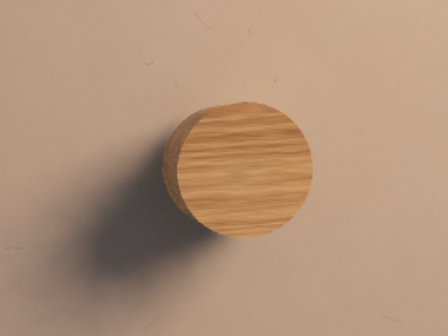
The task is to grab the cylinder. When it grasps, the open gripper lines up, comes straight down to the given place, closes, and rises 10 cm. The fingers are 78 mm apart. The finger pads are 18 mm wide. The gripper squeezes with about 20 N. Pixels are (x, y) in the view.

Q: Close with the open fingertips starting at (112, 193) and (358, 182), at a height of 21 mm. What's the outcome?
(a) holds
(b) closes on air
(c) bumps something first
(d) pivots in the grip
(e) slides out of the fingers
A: a
